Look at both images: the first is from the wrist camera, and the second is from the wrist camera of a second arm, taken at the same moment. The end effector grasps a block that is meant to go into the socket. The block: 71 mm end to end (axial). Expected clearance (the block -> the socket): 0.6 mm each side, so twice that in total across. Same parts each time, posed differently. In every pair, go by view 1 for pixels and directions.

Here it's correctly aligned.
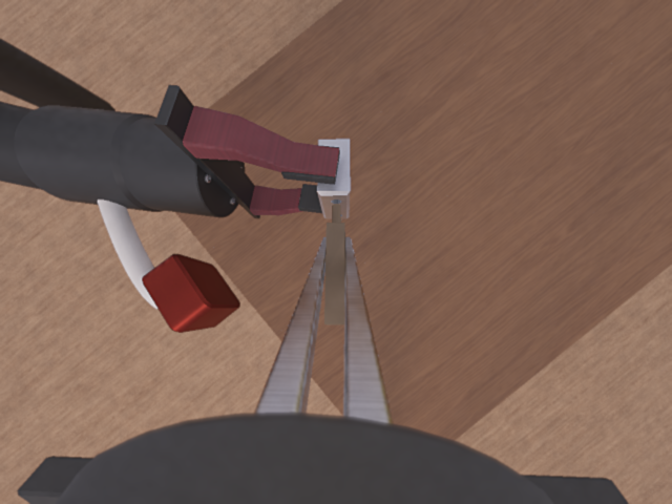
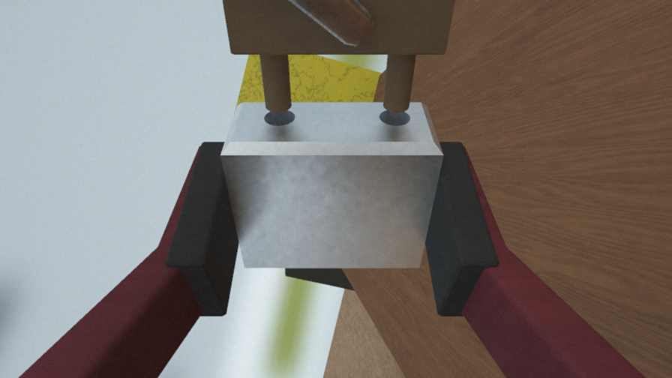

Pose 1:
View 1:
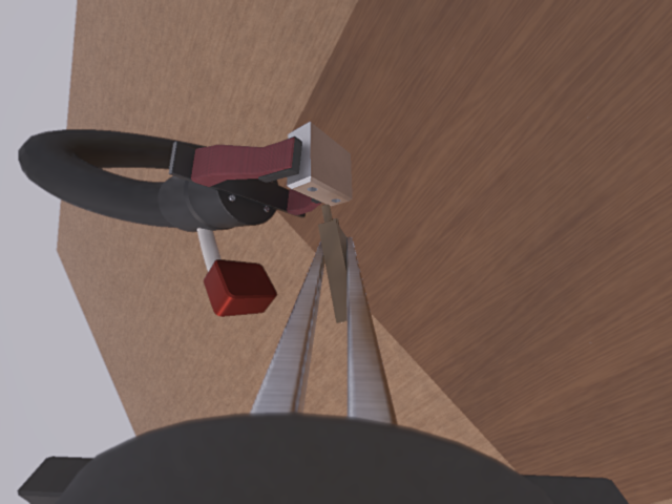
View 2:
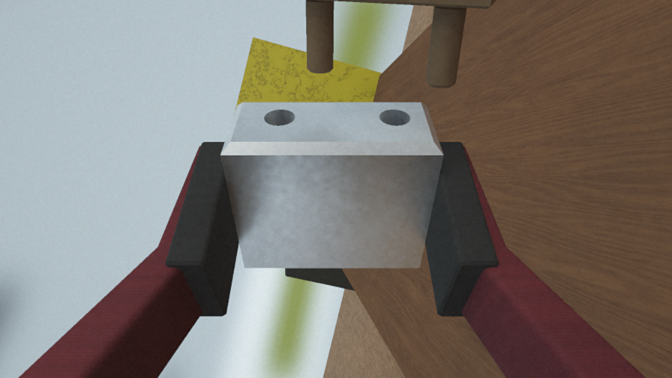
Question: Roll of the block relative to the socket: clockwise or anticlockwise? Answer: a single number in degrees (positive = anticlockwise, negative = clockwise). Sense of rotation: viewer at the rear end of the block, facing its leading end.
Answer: -24
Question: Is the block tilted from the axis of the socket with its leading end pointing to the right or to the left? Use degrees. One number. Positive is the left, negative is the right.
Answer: 9
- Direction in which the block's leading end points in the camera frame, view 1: [-0.19, -0.93, 0.30]
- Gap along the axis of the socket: 0.0098 m

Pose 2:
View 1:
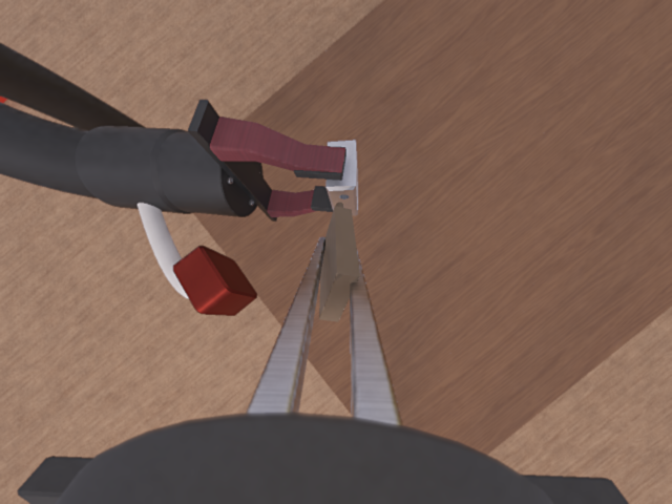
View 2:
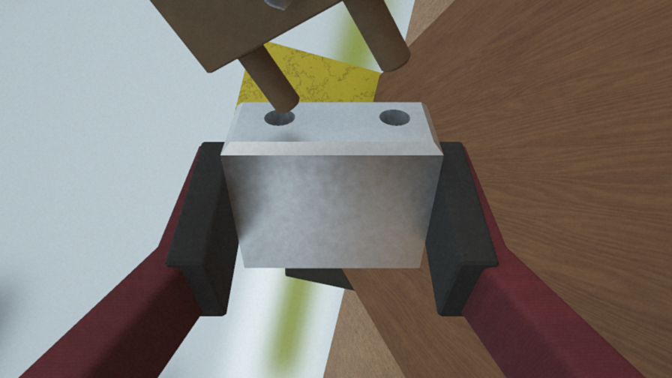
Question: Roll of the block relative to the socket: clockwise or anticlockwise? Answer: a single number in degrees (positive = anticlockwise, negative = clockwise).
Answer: -22
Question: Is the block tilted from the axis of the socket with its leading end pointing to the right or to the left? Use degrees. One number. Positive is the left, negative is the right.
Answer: 2
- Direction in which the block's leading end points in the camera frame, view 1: [-0.02, -0.65, 0.76]
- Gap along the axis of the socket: 0.0108 m
